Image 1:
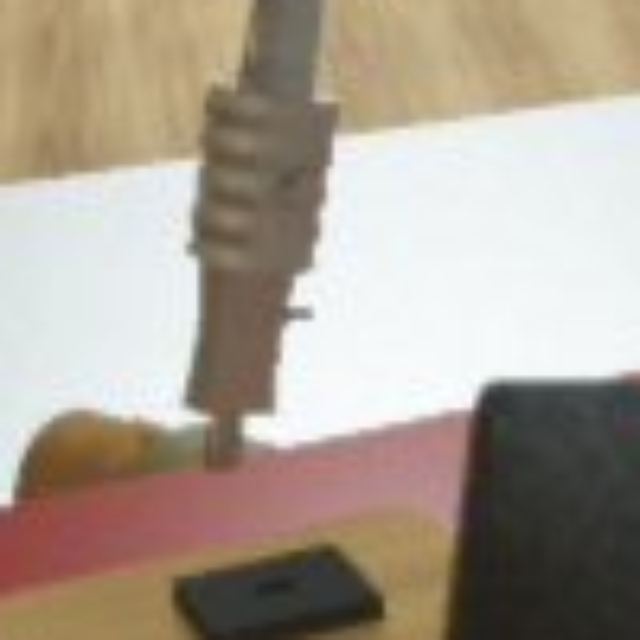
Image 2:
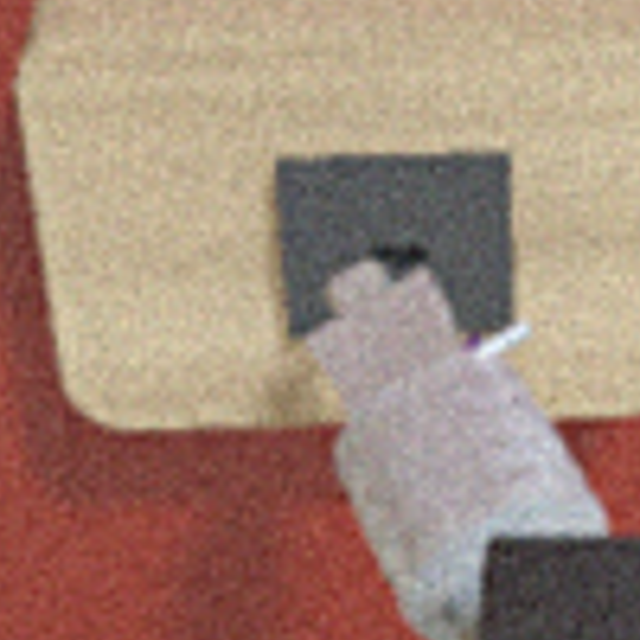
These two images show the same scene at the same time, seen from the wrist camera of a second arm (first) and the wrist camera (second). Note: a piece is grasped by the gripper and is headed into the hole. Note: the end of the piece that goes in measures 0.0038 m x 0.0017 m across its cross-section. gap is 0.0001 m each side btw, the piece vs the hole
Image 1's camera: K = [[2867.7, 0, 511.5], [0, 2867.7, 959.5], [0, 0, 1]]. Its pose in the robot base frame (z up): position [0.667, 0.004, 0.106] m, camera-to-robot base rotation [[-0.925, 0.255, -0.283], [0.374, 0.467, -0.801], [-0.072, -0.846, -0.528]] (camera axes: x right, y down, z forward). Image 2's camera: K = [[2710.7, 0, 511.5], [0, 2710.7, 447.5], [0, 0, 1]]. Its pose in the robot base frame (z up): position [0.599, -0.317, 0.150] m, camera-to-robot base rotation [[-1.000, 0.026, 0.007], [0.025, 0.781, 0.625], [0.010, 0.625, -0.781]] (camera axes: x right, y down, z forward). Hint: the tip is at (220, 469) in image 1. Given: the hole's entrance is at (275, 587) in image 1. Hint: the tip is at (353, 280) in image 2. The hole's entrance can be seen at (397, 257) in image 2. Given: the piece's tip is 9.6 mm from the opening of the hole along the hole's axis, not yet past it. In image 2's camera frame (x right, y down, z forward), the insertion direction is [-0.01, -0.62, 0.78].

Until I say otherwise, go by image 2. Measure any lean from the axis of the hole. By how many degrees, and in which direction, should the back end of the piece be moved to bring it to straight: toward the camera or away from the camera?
5.6°, away from the camera

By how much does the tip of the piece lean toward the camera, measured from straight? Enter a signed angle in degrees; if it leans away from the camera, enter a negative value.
-5.6°

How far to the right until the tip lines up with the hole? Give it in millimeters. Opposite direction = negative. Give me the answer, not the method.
2.7

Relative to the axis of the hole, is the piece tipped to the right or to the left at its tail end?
Right

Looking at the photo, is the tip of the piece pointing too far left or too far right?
It's pointing too far left.

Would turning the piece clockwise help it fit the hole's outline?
Yes.

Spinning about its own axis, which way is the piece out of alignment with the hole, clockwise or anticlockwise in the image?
It's out anticlockwise.

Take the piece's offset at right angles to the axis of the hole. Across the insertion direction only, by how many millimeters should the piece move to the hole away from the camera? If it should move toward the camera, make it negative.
+4.7 mm

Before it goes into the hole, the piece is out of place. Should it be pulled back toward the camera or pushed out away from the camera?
Pushed out
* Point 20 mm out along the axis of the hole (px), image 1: (247, 365)
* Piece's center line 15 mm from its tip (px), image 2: (421, 408)
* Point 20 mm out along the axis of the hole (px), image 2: (389, 448)
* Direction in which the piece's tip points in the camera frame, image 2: [-0.30, -0.54, 0.79]
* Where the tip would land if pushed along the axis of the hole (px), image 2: (358, 193)
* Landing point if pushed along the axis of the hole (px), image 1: (233, 571)
